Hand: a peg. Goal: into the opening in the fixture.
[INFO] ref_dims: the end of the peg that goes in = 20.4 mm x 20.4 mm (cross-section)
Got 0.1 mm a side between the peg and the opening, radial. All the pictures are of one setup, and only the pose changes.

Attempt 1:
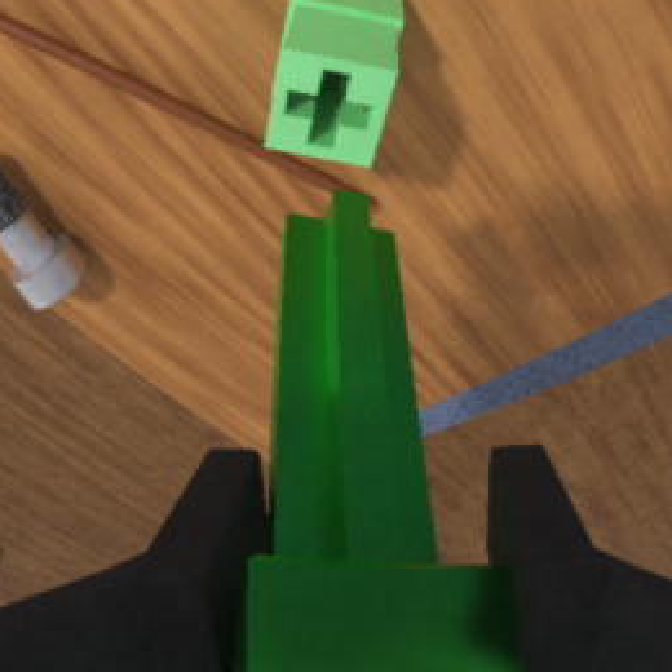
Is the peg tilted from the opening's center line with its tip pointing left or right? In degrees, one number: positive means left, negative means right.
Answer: 3
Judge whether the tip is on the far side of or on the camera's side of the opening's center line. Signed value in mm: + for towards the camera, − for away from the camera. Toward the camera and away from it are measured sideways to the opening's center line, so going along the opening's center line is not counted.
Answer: -2.7
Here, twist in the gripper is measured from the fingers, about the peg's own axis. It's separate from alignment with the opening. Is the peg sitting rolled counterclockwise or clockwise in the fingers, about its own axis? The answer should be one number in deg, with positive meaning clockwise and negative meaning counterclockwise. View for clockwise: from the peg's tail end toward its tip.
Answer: 18
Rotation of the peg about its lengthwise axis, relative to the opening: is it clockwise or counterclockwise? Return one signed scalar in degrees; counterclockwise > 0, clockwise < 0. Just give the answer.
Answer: -2

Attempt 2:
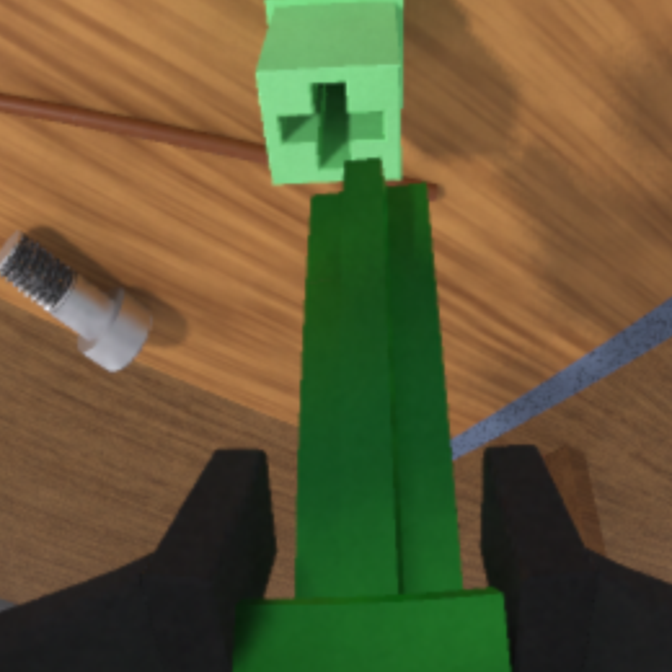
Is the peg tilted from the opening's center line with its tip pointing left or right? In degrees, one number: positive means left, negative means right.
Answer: 0
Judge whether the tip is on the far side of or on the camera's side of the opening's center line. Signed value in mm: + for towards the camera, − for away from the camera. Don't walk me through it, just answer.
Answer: -2.1
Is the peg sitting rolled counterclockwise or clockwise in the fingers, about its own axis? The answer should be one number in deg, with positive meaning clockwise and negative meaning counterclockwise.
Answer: -6
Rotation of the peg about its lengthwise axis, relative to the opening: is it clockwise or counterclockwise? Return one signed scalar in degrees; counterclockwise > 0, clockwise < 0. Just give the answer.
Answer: 6
